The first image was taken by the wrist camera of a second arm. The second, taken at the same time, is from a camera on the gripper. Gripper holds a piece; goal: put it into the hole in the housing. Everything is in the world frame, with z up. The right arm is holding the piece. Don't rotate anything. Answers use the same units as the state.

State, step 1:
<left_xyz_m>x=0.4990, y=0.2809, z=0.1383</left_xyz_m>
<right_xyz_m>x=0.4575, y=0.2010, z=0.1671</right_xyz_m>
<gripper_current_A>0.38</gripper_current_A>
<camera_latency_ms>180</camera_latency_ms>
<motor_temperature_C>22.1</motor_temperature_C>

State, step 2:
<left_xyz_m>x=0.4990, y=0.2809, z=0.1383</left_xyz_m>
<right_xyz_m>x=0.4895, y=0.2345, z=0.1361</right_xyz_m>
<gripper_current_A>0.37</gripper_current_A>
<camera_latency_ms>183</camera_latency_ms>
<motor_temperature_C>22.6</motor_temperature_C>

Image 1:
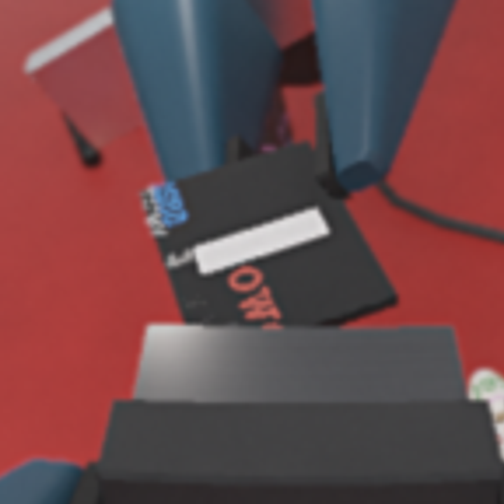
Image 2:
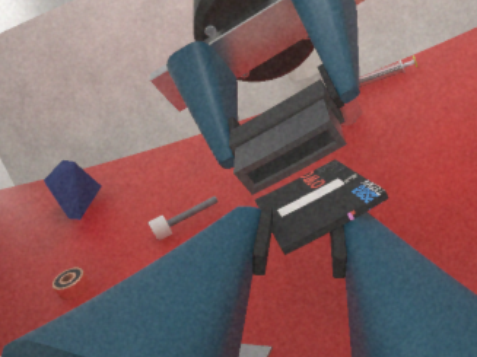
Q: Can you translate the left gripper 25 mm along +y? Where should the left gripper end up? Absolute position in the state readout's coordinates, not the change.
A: x=0.4990, y=0.3059, z=0.1383
